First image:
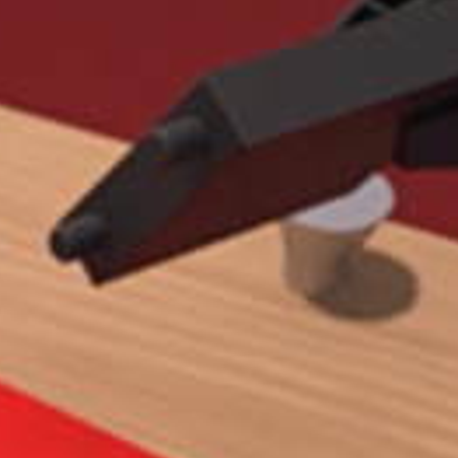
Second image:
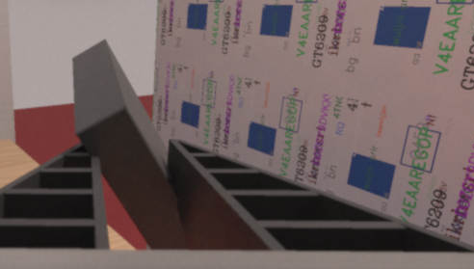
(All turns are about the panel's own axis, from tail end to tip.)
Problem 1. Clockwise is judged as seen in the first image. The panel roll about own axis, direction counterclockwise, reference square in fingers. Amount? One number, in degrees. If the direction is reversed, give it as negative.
-30.2
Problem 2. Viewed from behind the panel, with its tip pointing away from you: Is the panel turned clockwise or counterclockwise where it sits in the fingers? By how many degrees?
counterclockwise, 30.2°
